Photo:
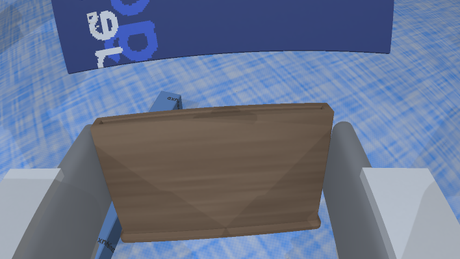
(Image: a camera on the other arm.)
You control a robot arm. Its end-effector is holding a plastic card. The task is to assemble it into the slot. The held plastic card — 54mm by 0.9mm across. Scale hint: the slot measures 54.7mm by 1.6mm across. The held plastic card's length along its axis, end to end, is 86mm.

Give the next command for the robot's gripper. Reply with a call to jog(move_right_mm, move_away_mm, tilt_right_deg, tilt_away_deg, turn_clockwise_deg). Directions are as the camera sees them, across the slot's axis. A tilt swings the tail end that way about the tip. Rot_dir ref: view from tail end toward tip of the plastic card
jog(-1.9, 20.1, 3, 0, -9)
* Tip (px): (217, 53)
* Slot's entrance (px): (210, 112)
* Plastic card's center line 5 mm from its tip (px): (214, 22)
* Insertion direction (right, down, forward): [0.01, 0.81, 0.59]
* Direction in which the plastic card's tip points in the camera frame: [0.06, 0.81, 0.59]
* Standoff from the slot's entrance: 0.0188 m
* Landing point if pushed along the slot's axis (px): (223, 156)
